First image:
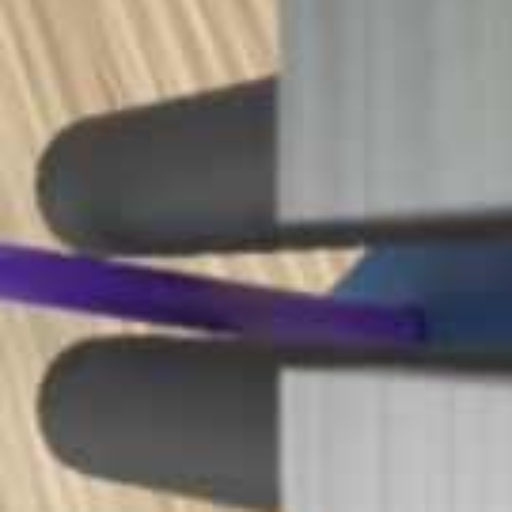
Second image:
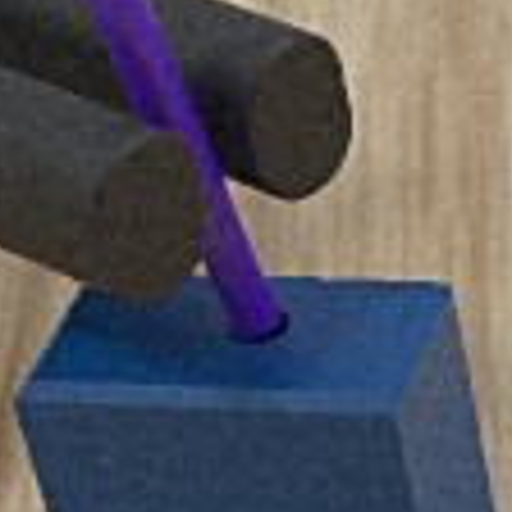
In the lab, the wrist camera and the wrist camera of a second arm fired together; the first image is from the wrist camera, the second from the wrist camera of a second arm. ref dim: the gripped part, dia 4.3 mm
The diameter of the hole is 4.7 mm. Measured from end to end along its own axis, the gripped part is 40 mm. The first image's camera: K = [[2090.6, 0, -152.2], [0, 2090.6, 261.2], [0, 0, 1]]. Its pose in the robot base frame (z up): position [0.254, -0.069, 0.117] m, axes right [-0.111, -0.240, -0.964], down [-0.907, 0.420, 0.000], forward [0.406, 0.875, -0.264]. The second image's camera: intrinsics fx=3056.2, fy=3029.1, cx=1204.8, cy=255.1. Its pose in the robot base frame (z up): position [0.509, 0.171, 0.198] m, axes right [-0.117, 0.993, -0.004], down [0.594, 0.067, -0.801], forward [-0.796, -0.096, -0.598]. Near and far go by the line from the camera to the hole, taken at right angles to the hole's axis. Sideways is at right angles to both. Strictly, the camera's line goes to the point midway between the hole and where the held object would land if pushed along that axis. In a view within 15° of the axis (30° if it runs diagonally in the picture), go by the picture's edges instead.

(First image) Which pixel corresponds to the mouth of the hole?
[407, 335]

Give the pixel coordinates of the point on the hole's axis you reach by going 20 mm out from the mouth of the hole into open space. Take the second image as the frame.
[212, 138]

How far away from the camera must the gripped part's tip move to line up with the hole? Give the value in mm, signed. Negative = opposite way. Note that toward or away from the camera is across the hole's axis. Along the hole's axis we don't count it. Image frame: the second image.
0.0

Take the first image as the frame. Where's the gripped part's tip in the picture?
[402, 335]

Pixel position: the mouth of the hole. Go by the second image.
[257, 325]

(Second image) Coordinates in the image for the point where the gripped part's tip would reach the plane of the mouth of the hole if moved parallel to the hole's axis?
[257, 325]

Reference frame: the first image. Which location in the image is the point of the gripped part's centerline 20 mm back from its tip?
[164, 297]

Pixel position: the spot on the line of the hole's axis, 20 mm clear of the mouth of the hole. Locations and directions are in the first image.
[167, 338]

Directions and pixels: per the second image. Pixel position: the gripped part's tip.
[256, 321]

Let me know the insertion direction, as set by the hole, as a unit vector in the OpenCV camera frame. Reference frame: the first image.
[0.96, 0.00, 0.26]

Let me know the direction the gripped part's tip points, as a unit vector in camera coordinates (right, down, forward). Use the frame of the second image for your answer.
[0.09, 0.72, 0.69]

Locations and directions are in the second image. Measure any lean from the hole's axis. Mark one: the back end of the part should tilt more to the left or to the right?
right

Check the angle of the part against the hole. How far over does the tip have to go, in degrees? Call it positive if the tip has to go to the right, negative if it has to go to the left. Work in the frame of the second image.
-7.2°

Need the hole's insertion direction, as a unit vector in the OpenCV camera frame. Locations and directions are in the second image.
[0.00, 0.80, 0.60]

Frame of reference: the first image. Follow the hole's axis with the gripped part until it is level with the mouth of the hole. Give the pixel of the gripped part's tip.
[407, 335]

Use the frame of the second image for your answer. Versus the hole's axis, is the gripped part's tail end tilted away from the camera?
no

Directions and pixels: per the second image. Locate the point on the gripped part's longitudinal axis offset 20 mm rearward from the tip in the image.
[183, 153]

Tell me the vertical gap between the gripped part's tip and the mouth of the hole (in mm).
0.5
